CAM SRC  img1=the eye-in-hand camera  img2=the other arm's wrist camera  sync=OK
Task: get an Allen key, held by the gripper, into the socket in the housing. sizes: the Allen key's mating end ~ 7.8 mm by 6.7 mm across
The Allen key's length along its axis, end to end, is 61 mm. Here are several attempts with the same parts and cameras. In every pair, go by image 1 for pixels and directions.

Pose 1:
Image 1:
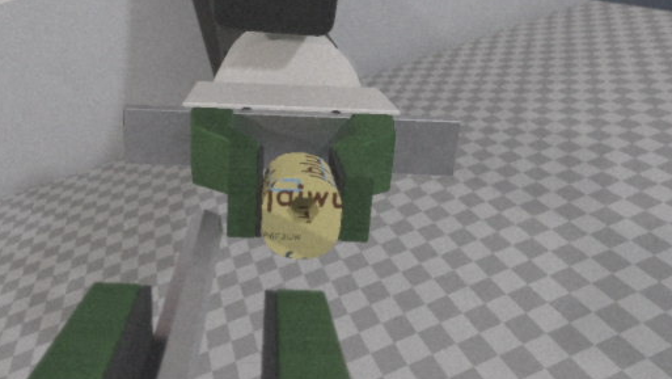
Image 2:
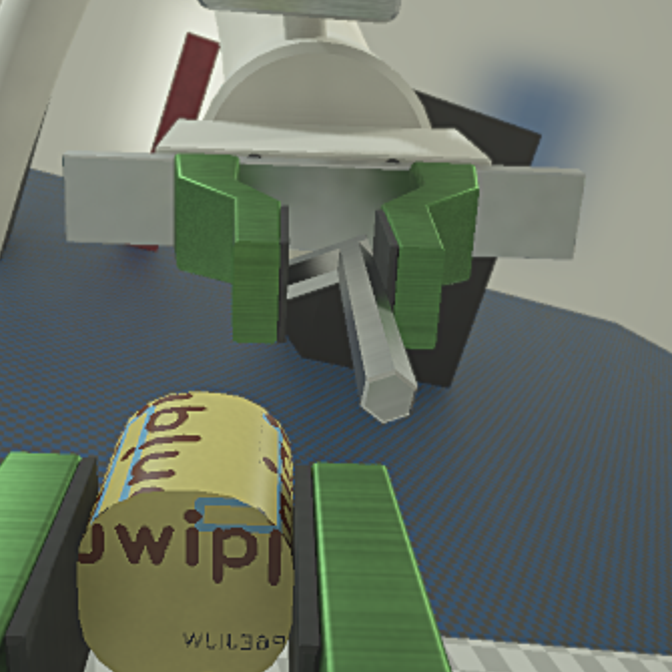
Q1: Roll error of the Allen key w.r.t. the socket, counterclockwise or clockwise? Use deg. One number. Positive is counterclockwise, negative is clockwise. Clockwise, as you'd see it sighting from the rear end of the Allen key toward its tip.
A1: -22.1

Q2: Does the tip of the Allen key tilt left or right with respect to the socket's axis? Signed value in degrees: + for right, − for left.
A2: 0.8
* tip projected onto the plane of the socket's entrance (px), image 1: [212, 199]
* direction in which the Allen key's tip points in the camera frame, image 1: [0.02, -0.28, 0.96]

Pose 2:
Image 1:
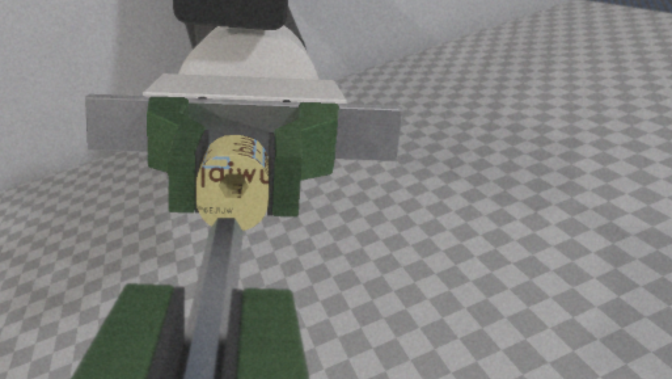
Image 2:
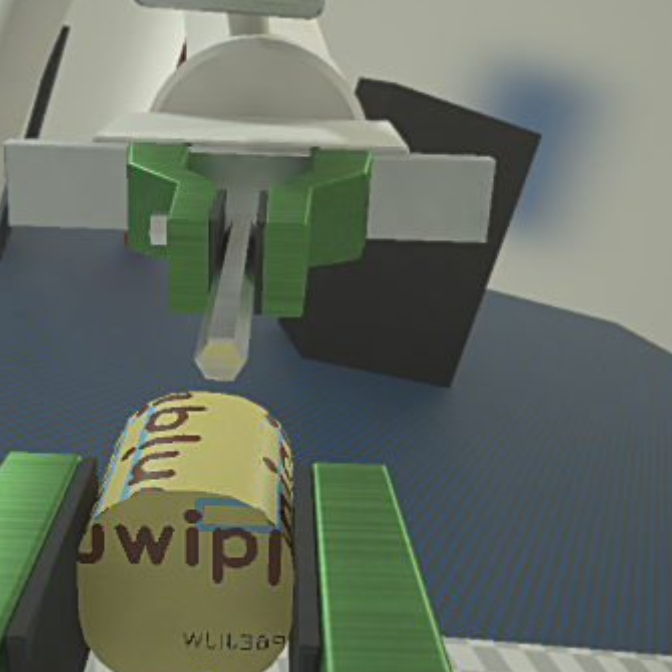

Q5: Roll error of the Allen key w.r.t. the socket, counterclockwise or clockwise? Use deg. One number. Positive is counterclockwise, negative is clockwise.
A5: 0.0

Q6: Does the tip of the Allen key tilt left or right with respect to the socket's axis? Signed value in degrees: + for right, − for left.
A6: 0.0
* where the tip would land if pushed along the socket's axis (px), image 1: [233, 186]
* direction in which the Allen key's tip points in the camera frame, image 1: [0.01, -0.24, 0.97]
